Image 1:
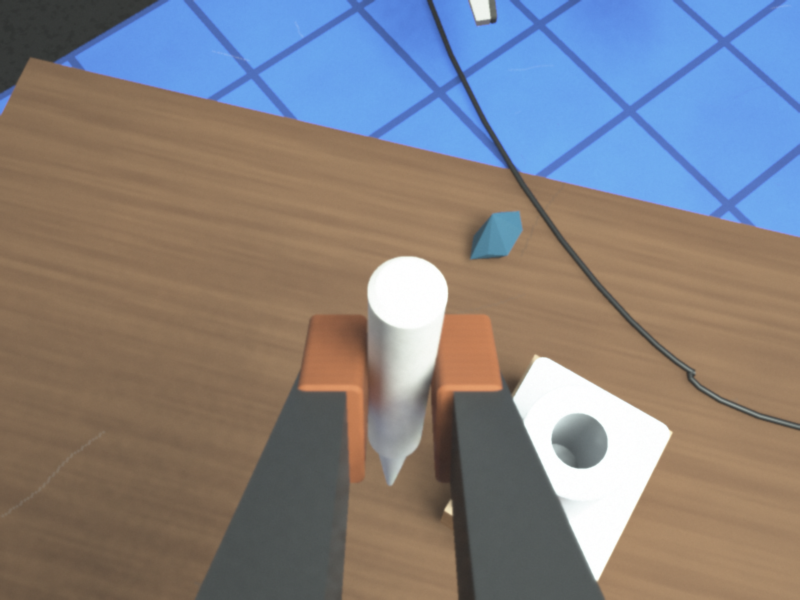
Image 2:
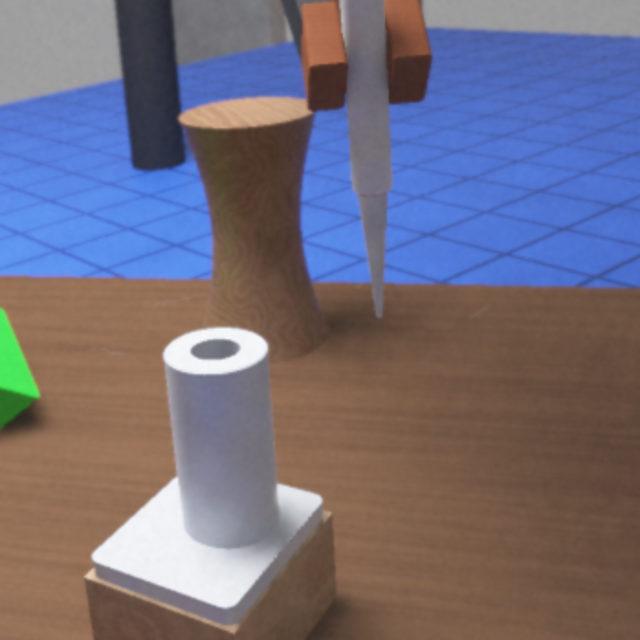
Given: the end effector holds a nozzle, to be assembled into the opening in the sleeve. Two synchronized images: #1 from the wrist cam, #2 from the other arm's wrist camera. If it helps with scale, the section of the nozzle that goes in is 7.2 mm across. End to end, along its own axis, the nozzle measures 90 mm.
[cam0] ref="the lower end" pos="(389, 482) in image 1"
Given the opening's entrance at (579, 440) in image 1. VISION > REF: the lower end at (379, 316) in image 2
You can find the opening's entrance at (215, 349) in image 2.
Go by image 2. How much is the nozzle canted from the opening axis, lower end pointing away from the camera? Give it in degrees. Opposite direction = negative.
5.0
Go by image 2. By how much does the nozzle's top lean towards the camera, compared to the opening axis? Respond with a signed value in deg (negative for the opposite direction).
5.0
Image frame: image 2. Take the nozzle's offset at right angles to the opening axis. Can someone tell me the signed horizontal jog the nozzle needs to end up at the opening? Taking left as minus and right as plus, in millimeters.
-40 mm
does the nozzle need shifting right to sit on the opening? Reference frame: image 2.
no
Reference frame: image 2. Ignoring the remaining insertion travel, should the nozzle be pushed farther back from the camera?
No.
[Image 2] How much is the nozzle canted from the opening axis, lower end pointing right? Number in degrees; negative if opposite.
1.6
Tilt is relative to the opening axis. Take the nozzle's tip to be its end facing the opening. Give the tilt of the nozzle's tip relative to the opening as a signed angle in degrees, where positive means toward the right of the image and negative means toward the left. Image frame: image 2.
+1.6°
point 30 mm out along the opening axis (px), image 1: (611, 406)
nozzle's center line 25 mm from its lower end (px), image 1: (393, 448)
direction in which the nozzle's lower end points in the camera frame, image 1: [-0.03, 0.44, 0.90]
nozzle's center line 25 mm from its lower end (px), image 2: (374, 224)
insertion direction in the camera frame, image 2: [0.10, 0.94, 0.33]
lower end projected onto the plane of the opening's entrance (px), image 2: (379, 321)
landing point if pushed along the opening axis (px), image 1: (390, 483)
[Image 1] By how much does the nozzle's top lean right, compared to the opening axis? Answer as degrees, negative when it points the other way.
1.9
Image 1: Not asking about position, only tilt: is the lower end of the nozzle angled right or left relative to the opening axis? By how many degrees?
left, 1.9°
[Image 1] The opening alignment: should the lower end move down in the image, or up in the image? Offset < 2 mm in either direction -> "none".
up
